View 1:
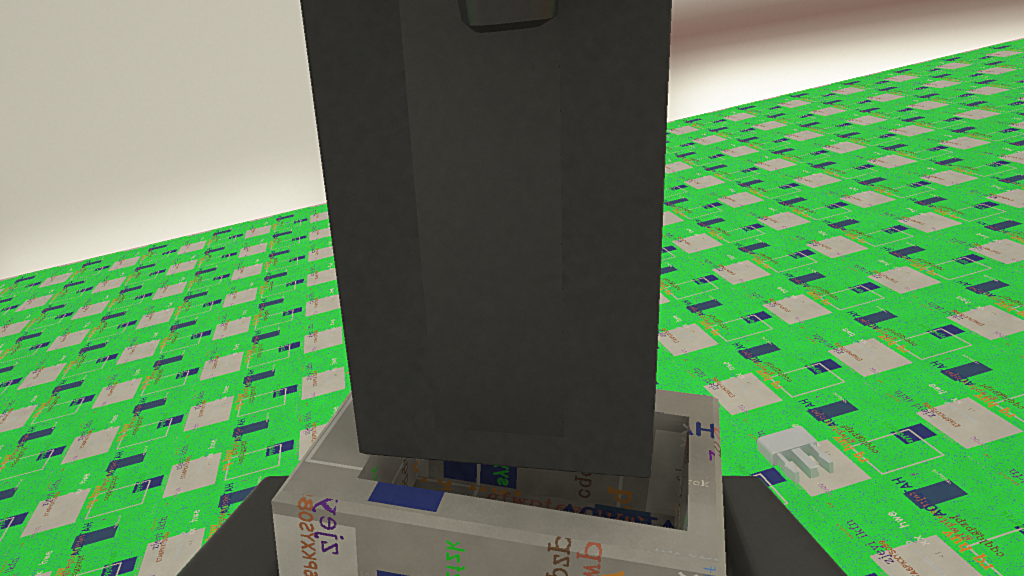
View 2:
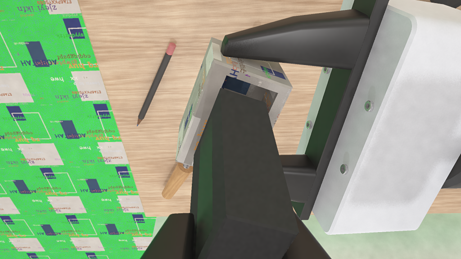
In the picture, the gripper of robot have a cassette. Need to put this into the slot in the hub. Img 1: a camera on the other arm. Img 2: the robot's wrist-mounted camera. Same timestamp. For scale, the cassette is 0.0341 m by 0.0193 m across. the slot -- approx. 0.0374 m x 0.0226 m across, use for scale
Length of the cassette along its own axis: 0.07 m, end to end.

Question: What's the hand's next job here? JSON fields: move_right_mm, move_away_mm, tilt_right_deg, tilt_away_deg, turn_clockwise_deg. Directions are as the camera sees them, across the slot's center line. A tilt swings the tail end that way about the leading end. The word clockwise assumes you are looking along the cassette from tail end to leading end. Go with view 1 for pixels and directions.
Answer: {"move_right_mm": 2.5, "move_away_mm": -2.8, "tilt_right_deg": 4, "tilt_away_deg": -1, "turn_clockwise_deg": 1}
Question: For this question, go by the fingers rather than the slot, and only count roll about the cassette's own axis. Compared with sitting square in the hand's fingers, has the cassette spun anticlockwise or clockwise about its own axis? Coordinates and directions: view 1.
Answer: clockwise
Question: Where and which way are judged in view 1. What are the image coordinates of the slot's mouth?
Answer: (534, 445)
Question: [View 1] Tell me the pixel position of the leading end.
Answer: (515, 422)
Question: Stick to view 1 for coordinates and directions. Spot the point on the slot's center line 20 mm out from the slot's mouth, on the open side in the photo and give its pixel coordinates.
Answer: (542, 298)
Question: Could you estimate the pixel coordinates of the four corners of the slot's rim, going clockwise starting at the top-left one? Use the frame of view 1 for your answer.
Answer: (416, 379), (689, 416), (687, 531), (356, 478)
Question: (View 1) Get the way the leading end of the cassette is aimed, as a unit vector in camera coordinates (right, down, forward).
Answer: [0.03, 0.91, 0.41]
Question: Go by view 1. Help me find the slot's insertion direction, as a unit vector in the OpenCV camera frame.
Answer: [-0.03, 0.91, 0.42]
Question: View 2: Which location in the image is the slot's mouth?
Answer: (235, 123)
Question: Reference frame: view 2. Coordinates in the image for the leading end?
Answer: (228, 129)
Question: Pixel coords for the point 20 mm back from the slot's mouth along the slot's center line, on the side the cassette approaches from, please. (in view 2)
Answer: (239, 147)
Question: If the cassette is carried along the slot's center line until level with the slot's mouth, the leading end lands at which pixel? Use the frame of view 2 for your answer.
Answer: (228, 127)
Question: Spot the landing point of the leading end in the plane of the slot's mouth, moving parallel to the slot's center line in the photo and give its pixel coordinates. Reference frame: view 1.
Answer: (515, 431)
